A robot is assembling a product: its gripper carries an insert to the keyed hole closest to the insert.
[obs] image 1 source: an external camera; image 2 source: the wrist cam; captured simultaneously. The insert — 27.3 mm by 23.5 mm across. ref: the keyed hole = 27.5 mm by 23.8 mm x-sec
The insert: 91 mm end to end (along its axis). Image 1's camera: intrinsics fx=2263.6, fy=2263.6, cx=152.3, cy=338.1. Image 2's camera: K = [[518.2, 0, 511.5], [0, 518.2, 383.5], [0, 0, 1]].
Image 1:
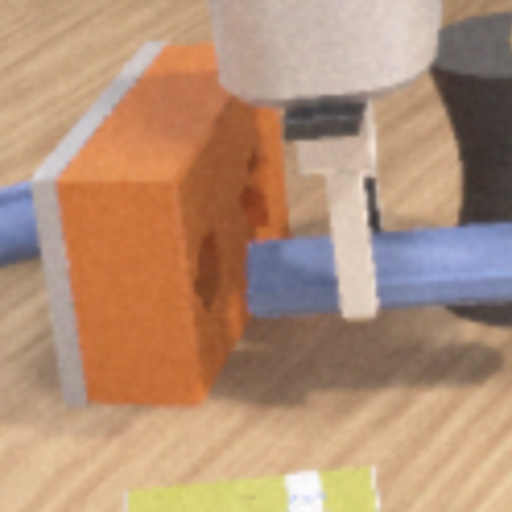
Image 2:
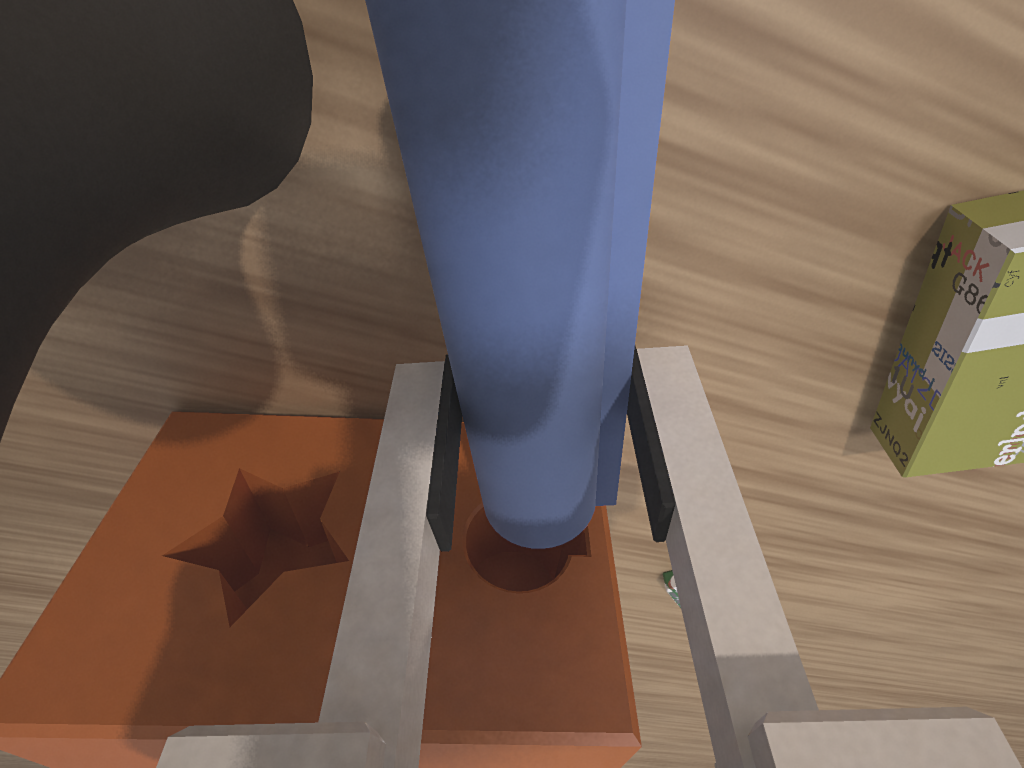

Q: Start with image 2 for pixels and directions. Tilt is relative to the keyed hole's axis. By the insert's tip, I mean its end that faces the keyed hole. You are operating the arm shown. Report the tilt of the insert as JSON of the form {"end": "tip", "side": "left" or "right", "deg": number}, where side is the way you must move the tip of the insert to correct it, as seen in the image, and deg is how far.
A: {"end": "tip", "side": "left", "deg": 7}
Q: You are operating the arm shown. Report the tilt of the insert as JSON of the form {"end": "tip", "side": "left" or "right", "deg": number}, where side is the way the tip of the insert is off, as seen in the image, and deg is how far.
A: {"end": "tip", "side": "right", "deg": 7}
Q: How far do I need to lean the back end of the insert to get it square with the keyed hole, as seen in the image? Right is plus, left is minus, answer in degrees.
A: 7°
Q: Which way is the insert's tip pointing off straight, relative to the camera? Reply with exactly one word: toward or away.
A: away
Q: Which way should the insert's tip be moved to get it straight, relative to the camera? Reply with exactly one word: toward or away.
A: toward
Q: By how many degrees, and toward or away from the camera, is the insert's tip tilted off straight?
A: 3 degrees, away from the camera.
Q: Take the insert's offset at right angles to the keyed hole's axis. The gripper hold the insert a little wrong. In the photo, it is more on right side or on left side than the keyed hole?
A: Right side
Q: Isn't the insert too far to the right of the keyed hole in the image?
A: Yes
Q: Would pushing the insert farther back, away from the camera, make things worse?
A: Yes
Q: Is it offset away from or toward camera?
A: Away
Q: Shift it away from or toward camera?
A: Toward
